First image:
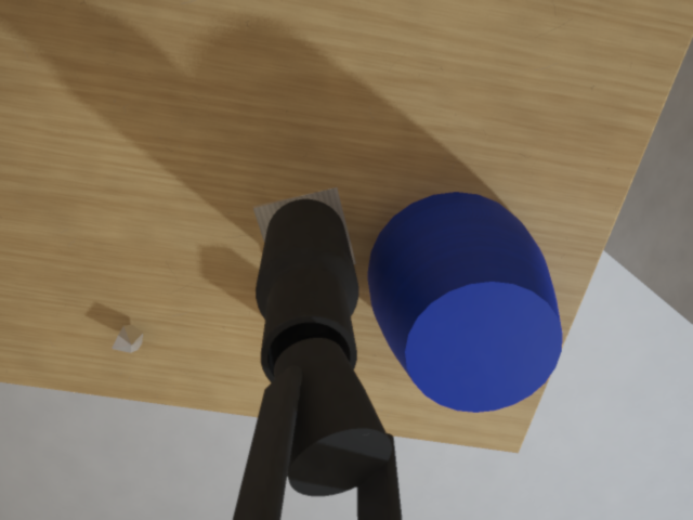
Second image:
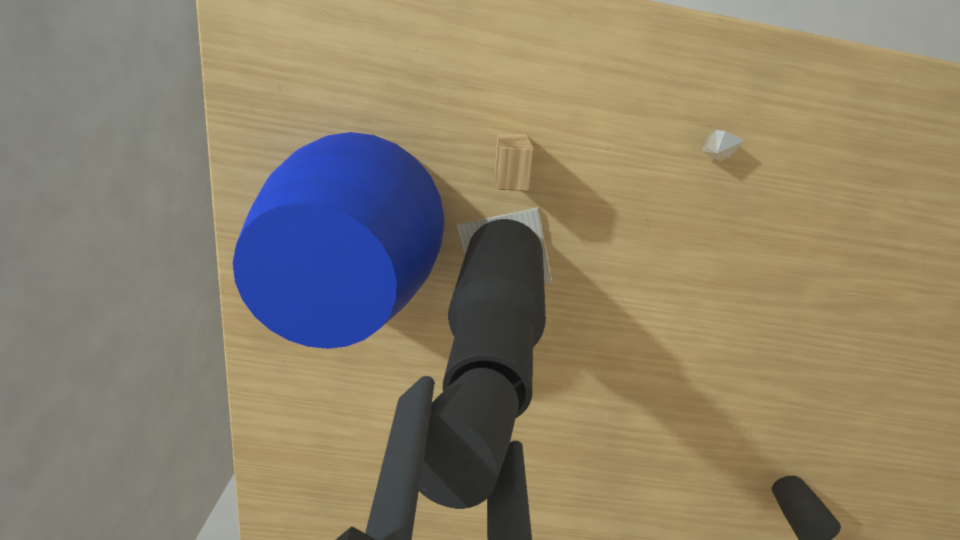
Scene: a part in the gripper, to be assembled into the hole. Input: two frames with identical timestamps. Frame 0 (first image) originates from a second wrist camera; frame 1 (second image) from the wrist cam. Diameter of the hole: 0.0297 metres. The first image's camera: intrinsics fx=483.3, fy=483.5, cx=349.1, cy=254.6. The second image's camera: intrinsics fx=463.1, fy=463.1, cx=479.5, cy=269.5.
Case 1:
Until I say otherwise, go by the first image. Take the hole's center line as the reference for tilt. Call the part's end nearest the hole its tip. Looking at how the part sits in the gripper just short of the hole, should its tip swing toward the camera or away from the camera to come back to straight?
Its tip should swing 12° away from the camera.

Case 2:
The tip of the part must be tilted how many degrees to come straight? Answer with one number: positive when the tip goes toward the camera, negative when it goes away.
-12°

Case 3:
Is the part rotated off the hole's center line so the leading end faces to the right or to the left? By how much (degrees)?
left, 12°
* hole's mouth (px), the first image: (309, 358)
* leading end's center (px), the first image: (309, 364)
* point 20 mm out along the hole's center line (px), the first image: (310, 394)
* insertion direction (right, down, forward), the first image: [-0.09, -0.38, 0.92]
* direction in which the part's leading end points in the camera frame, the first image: [-0.30, -0.55, 0.78]
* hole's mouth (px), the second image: (486, 391)
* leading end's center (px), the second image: (486, 398)
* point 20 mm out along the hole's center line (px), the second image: (481, 431)
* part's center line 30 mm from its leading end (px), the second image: (457, 445)
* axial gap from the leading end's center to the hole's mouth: 3.9 mm
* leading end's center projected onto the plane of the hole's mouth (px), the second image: (486, 391)
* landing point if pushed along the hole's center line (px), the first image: (309, 358)
